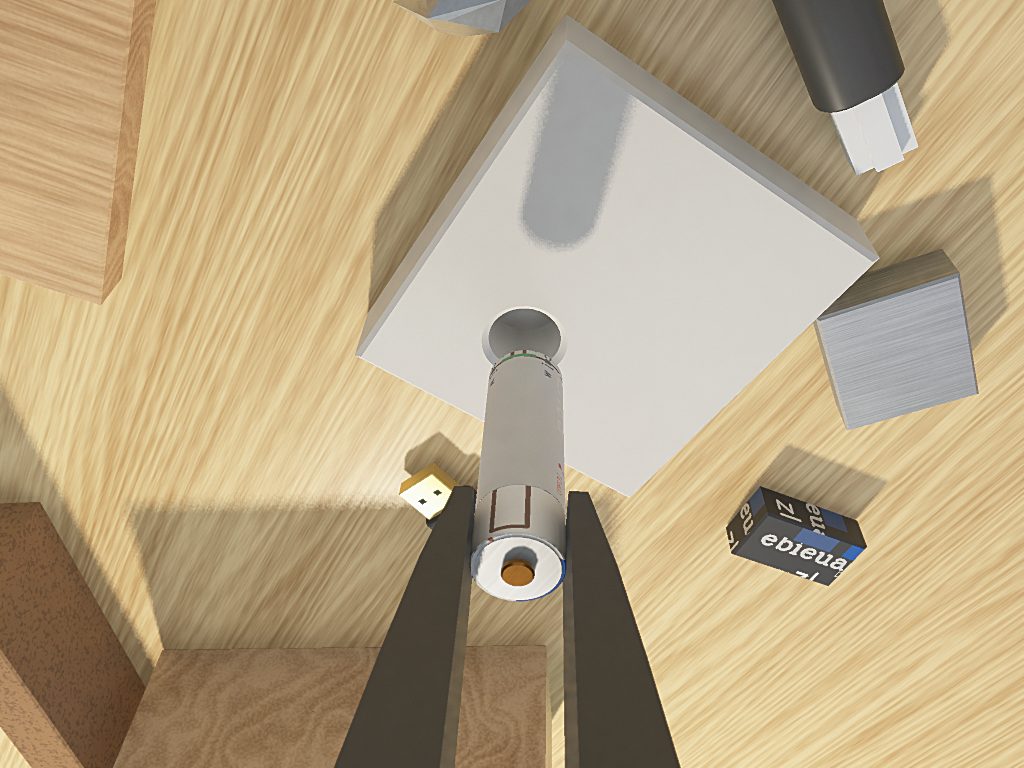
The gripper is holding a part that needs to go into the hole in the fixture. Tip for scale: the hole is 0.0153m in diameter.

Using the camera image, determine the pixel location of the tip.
(525, 380)
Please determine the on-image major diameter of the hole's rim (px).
73 px
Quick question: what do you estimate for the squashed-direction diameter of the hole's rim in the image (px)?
60 px
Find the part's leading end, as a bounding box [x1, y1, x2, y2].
[489, 349, 562, 410]
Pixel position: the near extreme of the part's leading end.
(527, 349)
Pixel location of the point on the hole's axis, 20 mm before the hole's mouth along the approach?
(521, 401)
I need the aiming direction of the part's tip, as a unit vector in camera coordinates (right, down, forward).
[0.04, -0.55, 0.83]
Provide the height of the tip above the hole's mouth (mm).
16.6 mm
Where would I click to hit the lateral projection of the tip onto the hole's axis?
(522, 390)
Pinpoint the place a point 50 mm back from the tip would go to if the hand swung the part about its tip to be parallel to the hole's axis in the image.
(517, 582)
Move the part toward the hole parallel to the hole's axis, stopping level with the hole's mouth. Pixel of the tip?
(527, 332)
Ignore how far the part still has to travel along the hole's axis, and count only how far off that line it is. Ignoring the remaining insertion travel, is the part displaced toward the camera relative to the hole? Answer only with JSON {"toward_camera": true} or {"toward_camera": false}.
{"toward_camera": true}
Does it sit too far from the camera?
No.
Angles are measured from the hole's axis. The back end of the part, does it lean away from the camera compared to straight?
No
